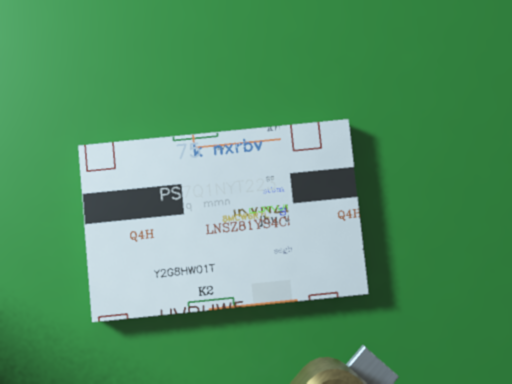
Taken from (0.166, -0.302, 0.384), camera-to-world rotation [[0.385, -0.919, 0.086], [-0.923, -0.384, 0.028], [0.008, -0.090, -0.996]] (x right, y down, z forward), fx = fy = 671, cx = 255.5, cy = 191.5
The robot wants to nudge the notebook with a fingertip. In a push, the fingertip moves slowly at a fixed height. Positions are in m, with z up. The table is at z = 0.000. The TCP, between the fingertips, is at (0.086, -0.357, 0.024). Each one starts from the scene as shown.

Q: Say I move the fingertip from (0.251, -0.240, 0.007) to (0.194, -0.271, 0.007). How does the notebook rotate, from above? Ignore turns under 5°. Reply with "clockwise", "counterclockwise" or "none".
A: none

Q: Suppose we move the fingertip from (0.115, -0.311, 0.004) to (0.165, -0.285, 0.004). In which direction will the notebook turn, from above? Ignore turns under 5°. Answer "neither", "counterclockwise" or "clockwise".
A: neither

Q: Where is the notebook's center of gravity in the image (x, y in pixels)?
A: (222, 219)

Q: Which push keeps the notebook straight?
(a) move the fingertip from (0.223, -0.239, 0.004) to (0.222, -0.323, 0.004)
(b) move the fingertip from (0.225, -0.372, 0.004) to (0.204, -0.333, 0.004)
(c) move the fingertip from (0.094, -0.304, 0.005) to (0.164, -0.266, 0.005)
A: (b)

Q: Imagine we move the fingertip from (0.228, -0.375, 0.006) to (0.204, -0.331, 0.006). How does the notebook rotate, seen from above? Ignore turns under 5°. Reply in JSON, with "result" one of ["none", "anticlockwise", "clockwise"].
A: {"result": "none"}
